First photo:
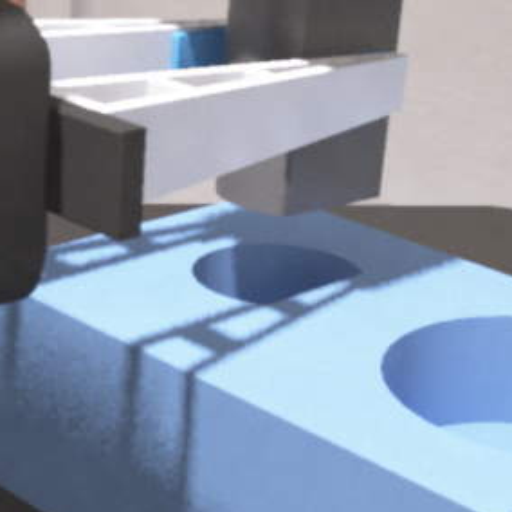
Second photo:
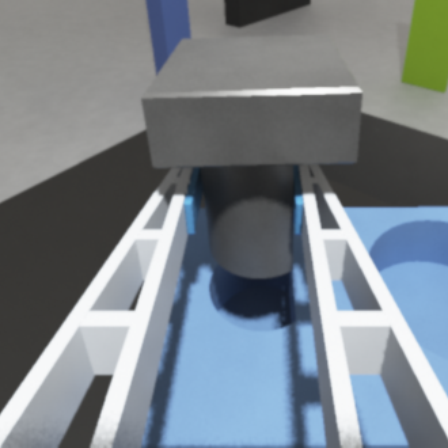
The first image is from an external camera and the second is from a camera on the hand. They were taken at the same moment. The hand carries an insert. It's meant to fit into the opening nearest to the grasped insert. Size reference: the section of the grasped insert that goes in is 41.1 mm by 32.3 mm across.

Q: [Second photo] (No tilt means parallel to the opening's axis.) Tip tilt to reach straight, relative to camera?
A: 3° away from the camera.
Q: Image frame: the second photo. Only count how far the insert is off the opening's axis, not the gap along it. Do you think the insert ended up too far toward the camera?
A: No
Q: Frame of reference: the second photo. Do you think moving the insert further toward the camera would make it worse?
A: No
